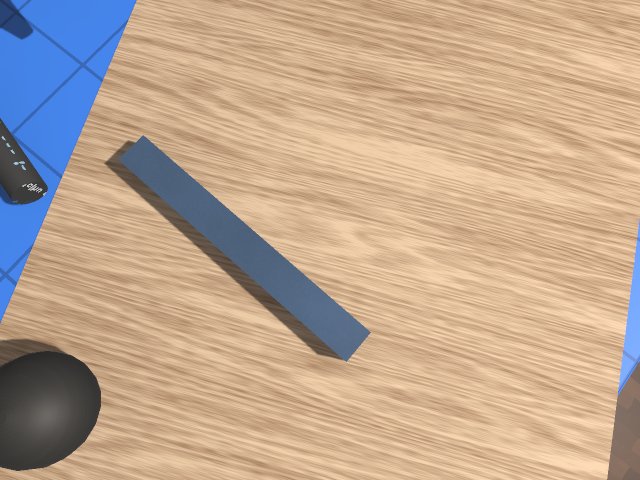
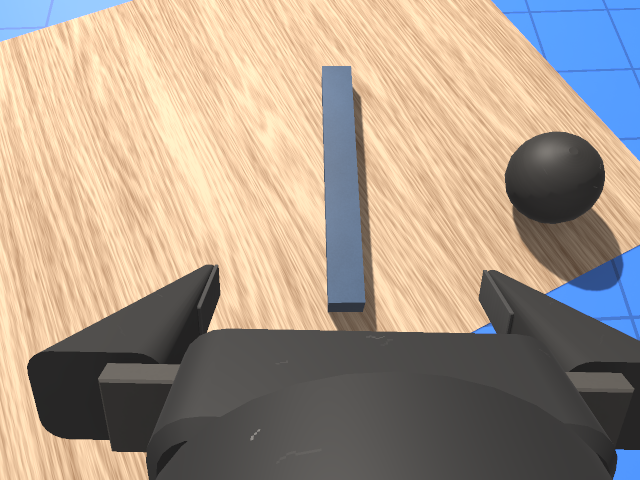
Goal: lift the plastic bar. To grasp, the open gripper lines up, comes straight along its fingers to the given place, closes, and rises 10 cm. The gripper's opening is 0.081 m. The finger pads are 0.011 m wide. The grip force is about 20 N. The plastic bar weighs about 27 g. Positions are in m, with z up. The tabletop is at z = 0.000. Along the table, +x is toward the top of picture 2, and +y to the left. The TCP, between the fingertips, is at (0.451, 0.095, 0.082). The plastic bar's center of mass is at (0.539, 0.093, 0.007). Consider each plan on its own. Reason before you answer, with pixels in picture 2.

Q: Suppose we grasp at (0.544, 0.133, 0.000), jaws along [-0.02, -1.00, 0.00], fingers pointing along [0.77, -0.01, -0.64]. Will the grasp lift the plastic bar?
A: Open fingertips: (188, 175) and (341, 178)
Their height above the table: 0.000 m
Way in: a finger hits the plastic bar at (343, 204).
Answer: No

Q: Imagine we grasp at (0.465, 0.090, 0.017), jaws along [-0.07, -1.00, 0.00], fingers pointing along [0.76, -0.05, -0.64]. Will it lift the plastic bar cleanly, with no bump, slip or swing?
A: Open fingertips: (258, 302) and (444, 314)
Their height above the table: 0.017 m
Way in: clear.
Between the pads: nothing. They close 0.005 m short of it.
Answer: No

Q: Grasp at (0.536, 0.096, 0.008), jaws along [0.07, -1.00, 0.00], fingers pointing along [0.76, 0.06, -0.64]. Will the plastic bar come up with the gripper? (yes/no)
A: Open fingertips: (255, 185) and (413, 176)
Their height above the table: 0.008 m
Way in: clear.
The fingers overlap it by 0.014 m from their tips.
Width at the pads: 0.017 m
Once gripped, the pads press on it head-on.
Weight: about 27 g
Center of mass: (340, 177)
The pads can hold that.
Answer: yes

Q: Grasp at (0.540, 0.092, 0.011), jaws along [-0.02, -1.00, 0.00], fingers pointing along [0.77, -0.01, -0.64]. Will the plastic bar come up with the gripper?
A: Open fingertips: (262, 168) and (421, 172)
Their height above the table: 0.011 m
Way in: clear.
The fingers overlap it by 0.009 m from their tips.
Width at the pads: 0.016 m
Once gripped, the pads press on it head-on.
Weight: about 27 g
Center of mass: (340, 177)
The pads can hold that.
Answer: Yes

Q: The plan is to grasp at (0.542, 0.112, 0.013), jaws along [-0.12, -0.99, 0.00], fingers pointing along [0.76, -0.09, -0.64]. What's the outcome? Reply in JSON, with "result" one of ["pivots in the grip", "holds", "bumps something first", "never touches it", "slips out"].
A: Open fingertips: (224, 157) and (383, 173)
Their height above the table: 0.013 m
Way in: clear.
The fingers overlap it by 0.006 m from their tips.
Width at the pads: 0.016 m
Once gripped, the pads press on it head-on.
Weight: about 27 g
Center of mass: (340, 177)
The pads can hold that.
Answer: {"result": "holds"}

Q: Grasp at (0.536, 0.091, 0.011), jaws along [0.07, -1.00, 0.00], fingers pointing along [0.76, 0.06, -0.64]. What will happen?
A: Open fingertips: (264, 182) and (423, 173)
Their height above the table: 0.011 m
Way in: clear.
The fingers overlap it by 0.010 m from their tips.
Width at the pads: 0.016 m
Once gripped, the pads press on it head-on.
Weight: about 27 g
Center of mass: (340, 177)
The pads can hold that.
Answer: It's held firmly, and lifts cleanly.

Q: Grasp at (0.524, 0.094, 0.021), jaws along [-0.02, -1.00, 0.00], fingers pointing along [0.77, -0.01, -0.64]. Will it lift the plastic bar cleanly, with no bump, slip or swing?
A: Open fingertips: (256, 185) and (425, 188)
Their height above the table: 0.021 m
Way in: clear.
Between the pads: nothing. They close 0.005 m to the side of it.
Answer: No

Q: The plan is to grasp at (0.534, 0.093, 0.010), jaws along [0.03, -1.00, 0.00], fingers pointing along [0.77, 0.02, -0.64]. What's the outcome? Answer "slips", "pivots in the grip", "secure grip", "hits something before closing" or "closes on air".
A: Open fingertips: (261, 184) and (420, 181)
Their height above the table: 0.010 m
Way in: clear.
The fingers overlap it by 0.012 m from their tips.
Width at the pads: 0.016 m
Once gripped, the pads press on it head-on.
Weight: about 27 g
Center of mass: (340, 177)
The pads can hold that.
Answer: secure grip
